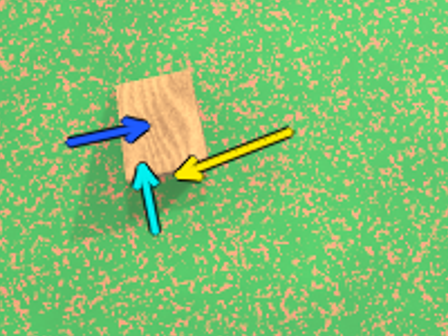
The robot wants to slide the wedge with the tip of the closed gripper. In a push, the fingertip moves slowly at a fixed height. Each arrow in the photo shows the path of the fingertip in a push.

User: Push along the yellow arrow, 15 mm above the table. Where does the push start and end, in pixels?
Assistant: From [289, 132] to [179, 174]

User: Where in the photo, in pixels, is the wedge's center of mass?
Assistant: [163, 136]

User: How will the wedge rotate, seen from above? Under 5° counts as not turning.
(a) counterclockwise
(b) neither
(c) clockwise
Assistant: c
